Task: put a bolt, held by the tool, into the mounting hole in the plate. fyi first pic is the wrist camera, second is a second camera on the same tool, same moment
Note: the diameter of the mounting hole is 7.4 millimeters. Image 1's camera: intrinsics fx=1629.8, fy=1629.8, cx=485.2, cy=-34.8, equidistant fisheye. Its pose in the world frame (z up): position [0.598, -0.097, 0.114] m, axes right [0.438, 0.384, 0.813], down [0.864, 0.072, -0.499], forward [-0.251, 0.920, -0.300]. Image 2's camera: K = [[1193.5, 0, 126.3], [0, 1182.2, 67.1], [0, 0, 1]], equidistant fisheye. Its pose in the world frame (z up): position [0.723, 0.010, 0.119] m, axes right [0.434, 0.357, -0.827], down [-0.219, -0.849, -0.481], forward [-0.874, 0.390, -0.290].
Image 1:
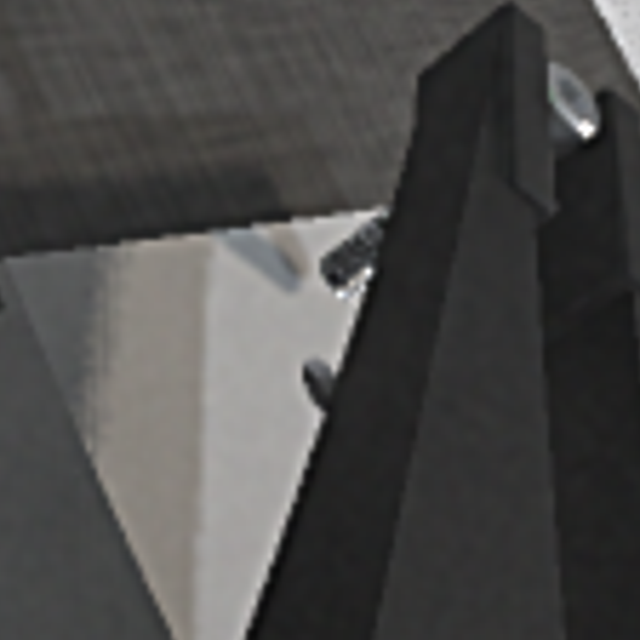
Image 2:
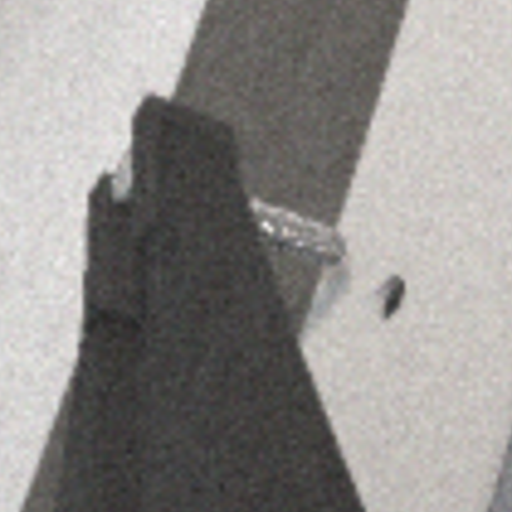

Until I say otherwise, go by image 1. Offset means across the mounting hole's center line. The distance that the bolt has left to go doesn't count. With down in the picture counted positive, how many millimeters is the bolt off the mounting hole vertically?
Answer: -10 mm
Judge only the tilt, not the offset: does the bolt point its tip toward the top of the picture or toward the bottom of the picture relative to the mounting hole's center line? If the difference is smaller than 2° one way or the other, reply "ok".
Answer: Down
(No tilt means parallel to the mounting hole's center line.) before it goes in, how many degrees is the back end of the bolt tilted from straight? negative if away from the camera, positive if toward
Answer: +5°
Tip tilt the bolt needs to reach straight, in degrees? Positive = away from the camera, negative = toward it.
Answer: -5°
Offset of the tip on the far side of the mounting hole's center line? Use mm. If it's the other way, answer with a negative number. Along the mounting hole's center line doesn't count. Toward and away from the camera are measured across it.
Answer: 8
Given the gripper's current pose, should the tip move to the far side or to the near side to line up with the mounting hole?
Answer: Near side
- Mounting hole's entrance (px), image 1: [323, 386]
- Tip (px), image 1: [337, 278]
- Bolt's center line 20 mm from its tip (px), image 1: [462, 181]
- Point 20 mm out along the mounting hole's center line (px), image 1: [471, 311]
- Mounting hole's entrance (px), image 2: [387, 298]
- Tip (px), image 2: [339, 251]
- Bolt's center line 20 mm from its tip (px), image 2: [223, 208]
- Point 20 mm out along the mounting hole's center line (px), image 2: [280, 241]
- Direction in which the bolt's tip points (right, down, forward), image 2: [0.90, 0.37, 0.21]
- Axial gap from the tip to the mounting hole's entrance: 4 mm
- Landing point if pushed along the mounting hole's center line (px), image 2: [357, 261]
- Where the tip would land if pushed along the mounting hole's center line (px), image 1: [312, 292]
